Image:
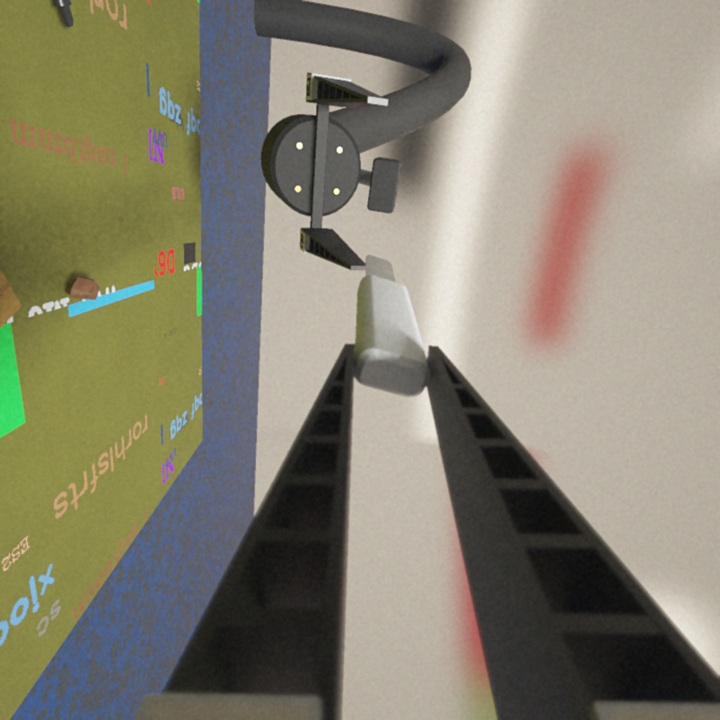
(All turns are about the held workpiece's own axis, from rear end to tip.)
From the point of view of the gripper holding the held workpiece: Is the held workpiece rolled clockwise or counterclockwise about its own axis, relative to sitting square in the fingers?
clockwise
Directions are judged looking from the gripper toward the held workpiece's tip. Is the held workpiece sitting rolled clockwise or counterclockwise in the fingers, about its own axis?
clockwise
